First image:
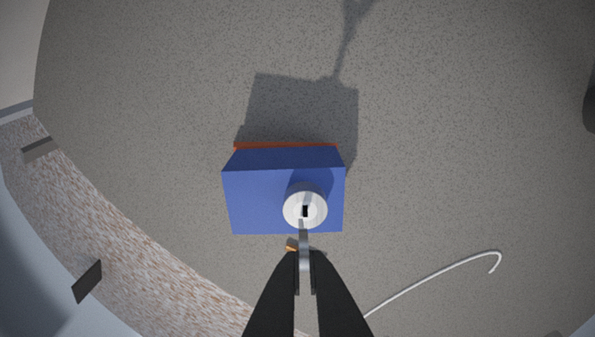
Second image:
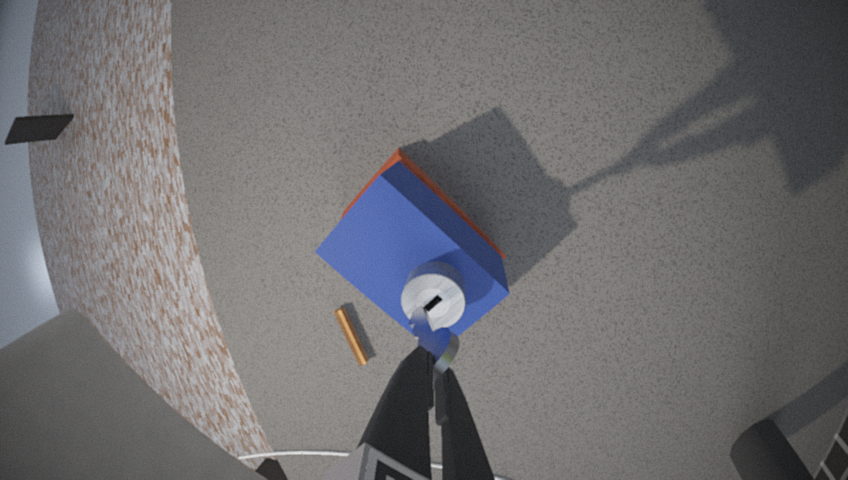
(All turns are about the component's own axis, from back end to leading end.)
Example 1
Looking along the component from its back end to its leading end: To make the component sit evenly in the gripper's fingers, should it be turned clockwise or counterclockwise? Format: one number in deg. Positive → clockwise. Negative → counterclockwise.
-1
